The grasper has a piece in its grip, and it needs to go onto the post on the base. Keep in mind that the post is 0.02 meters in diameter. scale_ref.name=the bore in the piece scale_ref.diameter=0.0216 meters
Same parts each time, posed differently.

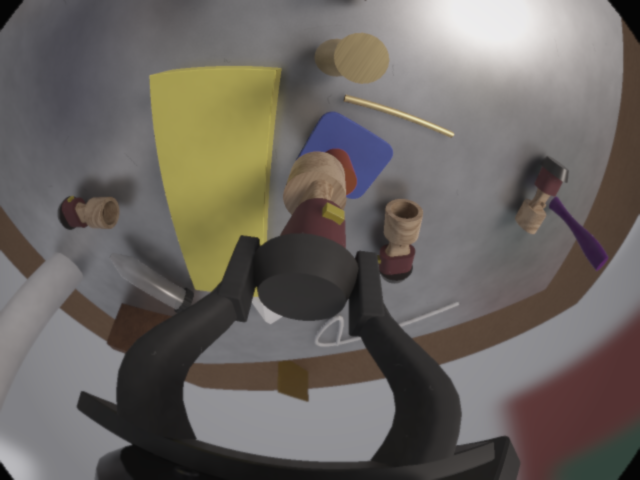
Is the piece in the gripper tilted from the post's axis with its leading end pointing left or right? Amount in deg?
right, 6°
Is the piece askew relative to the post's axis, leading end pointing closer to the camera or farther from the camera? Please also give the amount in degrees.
farther, 1°
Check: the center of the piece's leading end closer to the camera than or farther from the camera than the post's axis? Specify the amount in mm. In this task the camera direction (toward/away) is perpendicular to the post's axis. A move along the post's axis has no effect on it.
closer, 9.8 mm
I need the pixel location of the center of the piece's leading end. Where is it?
x=317, y=176
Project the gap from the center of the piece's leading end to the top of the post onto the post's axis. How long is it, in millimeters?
6.2 mm

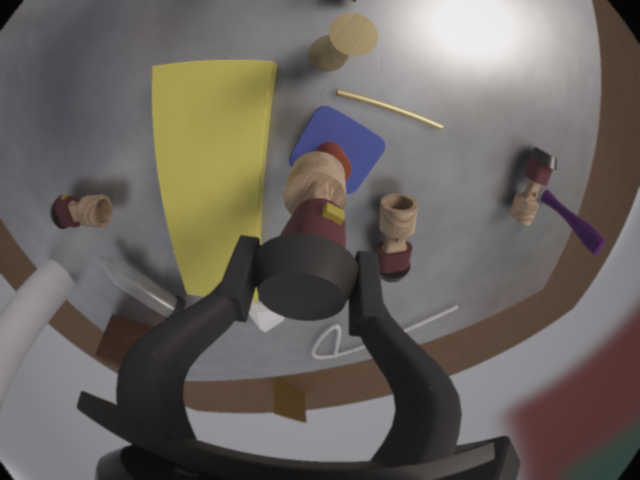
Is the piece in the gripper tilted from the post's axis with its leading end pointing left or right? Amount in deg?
right, 9°
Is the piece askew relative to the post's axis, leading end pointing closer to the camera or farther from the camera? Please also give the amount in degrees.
closer, 2°
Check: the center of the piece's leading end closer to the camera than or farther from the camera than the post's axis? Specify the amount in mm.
closer, 4.3 mm
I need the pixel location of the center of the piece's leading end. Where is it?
x=317, y=176
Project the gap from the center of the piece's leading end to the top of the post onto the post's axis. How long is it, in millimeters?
11.5 mm

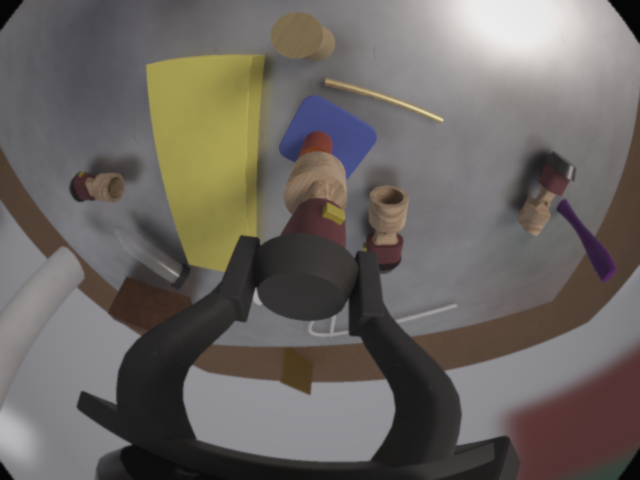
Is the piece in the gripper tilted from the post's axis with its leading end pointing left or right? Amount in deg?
0°
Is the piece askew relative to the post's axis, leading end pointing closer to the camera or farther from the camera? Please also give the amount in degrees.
farther, 2°
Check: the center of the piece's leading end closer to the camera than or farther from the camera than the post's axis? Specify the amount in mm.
farther, 0.1 mm
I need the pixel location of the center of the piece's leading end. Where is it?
x=318, y=176
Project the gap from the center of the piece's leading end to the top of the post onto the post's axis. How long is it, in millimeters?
15.3 mm
